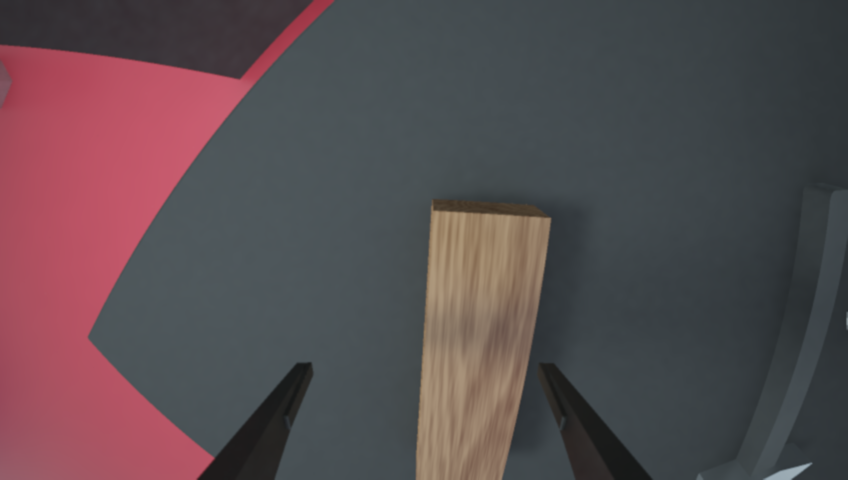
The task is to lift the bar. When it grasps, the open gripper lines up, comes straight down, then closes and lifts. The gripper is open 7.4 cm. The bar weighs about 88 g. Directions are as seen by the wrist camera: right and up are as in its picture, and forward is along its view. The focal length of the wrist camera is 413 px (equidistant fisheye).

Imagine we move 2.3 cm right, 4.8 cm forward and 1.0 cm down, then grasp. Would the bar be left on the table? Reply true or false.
false

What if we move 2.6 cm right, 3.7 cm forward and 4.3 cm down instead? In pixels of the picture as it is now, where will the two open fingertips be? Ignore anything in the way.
(400, 437) and (565, 430)

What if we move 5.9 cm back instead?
(240, 451) and (611, 452)

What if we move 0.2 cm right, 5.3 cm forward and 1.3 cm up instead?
(347, 305) and (512, 305)

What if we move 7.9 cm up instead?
(312, 128) and (538, 128)

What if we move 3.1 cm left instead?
(229, 361) and (443, 371)

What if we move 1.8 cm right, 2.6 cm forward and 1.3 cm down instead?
(377, 382) and (562, 377)

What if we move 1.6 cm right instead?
(361, 370) and (583, 365)
